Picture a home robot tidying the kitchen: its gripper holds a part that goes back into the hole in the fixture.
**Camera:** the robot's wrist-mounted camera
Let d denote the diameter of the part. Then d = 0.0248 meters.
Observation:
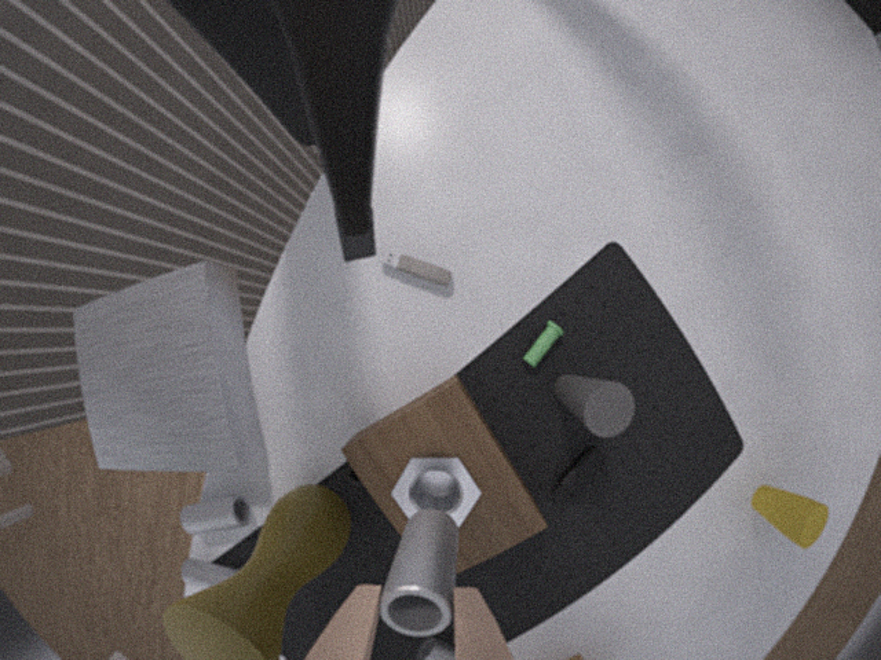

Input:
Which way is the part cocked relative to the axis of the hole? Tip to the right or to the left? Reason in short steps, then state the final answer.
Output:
Tip at (432, 531)
50 mm back along its center line: (418, 598)
If it were straight, that would be at (424, 598)
The difference has a component of 6.9 px to the left
At about 2.87 px/mm, that's 6.9 / 2.87 = 2.4 mm
Its tail end leans asin(2.4 / 50) = 3° that way, so its tip points to the right
Answer: right

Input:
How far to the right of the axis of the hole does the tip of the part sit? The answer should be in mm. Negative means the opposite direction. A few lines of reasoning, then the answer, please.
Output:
Tip at (432, 531), hole at (435, 494)
Gap along the axis ≈ 31.8 mm
Pushed straight in, it lands at (435, 502)
Its miss has a component of 0.0 px to the left
Scale that way ≈ 1.85 px/mm
Offset = 0.0 / 1.85 = 0.0 mm
Answer: 0.0

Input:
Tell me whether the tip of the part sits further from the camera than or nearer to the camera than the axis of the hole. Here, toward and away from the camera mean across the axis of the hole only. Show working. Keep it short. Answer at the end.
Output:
Tip at (432, 531), hole at (435, 494)
Gap along the axis ≈ 31.8 mm
Pushed straight in, it lands at (435, 502)
Its miss has a component of 8.4 px further from the camera
Scale that way ≈ 1.61 px/mm
Offset = 8.4 / 1.61 = 5.2 mm
Answer: further

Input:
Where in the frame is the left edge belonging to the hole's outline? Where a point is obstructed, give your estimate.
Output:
(411, 491)

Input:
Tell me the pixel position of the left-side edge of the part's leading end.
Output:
(405, 528)

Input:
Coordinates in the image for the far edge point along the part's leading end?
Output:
(429, 552)

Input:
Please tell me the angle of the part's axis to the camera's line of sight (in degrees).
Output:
31°

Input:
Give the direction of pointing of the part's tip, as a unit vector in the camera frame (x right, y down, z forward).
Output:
[0.08, -0.01, 1.00]
